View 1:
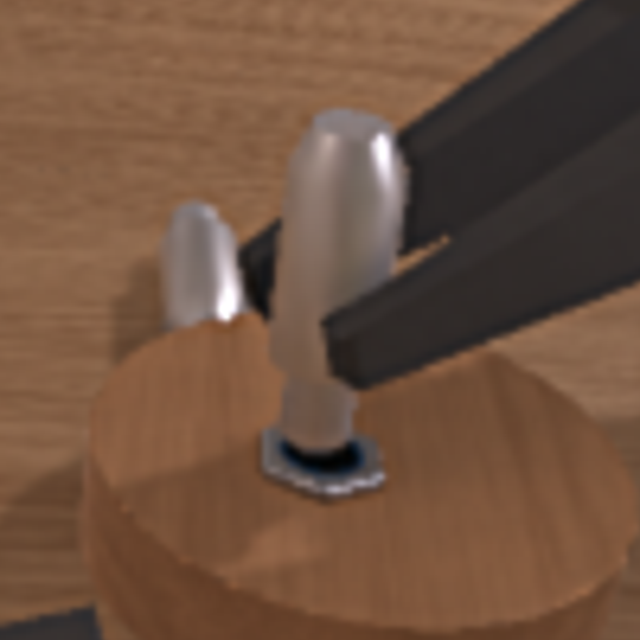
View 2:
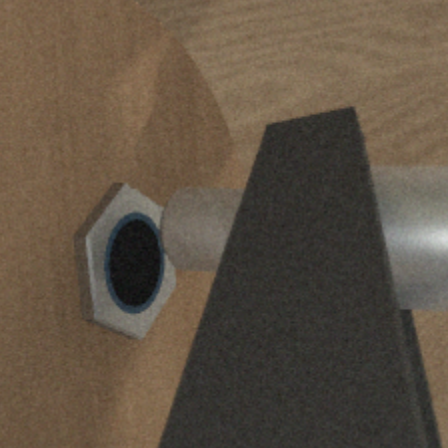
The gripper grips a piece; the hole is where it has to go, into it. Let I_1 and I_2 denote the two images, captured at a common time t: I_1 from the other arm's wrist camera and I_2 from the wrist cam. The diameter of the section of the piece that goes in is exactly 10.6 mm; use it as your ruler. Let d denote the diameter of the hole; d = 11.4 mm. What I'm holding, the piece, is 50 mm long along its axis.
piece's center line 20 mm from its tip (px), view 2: (316, 234)
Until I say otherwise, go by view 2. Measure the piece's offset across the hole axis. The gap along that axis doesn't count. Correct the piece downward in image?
Yes
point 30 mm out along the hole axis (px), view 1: (353, 277)
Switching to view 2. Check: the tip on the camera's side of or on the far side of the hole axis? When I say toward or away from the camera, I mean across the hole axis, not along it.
far side
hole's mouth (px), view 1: (322, 452)
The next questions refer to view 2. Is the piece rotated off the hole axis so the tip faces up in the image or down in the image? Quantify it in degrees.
up, 0.7°
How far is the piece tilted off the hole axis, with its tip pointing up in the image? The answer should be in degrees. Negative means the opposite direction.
0.7
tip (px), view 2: (174, 228)
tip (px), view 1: (313, 438)
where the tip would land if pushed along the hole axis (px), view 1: (307, 466)
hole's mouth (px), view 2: (135, 263)
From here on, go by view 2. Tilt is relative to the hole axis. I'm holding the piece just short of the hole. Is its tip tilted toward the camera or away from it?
Toward the camera.
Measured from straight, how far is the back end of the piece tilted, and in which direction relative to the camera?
2.1°, away from the camera
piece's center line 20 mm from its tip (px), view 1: (328, 319)
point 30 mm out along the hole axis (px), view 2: (345, 274)
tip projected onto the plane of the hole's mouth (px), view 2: (143, 227)
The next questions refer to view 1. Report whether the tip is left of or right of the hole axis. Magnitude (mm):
left, 2 mm
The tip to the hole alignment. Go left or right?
right
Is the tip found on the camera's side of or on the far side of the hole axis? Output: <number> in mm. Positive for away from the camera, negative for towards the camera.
-5
